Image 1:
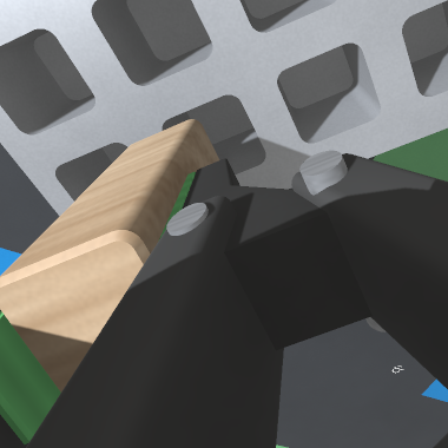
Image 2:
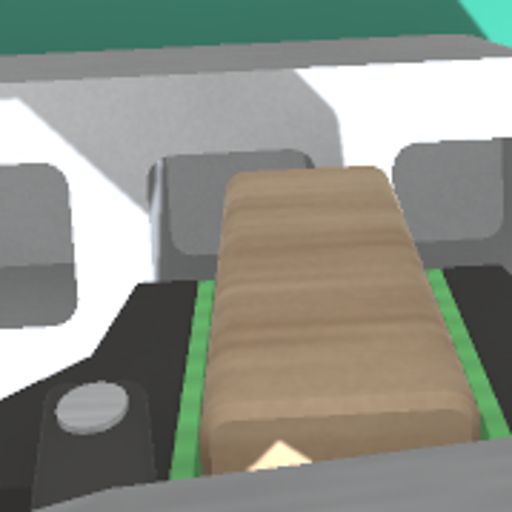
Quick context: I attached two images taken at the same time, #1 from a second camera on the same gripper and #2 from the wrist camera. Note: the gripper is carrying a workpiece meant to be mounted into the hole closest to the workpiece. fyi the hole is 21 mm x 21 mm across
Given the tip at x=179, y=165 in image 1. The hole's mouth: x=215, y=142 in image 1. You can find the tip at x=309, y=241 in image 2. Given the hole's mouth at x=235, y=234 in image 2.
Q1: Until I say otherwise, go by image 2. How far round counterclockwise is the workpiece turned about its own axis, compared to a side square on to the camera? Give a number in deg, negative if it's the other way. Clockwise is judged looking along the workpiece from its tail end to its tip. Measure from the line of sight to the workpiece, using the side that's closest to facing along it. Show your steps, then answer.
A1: Across its tip, its midline runs from x=236, y=244 to x=382, y=237
Square to the camera, that would run from x=236, y=249 to x=382, y=232
So it's rolled about 4° clockwise
So: -4

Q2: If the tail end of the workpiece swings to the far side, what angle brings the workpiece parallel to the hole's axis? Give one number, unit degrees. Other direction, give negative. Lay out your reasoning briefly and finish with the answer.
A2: Tip at x=309, y=241
30 mm back along its center line: x=329, y=401
If it were straight, that would be at x=336, y=358
The difference has a component of 43.6 px to the far side
At about 11.18 px/mm, that's 43.6 / 11.18 = 3.9 mm
Its tail end leans asin(3.9 / 30) = 7° that way, so its tip points to the near side
So: -7

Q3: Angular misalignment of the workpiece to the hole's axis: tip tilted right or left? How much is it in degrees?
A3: 2 degrees right

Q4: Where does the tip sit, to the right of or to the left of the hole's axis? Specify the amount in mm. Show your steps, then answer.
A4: Tip at x=309, y=241, hole at x=235, y=234
Gap along the axis ≈ 4.3 mm
Pushed straight in, it lands at x=307, y=229
Its miss has a component of 72.2 px right
Scale that way ≈ 8.01 px/mm
Offset = 72.2 / 8.01 = 9.0 mm
So: 9.0 mm right
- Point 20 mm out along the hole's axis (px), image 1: x=206, y=192
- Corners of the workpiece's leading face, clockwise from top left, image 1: x=129, y=147, x=196, y=119, x=228, y=182, x=163, y=209
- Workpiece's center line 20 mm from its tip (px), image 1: x=155, y=212
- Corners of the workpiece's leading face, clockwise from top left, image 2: x=232, y=176, x=382, y=168, x=383, y=303, x=240, y=310
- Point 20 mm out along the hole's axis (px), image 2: x=231, y=298
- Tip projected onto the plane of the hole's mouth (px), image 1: x=182, y=156

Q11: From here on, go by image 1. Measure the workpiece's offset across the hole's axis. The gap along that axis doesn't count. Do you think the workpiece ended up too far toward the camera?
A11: No
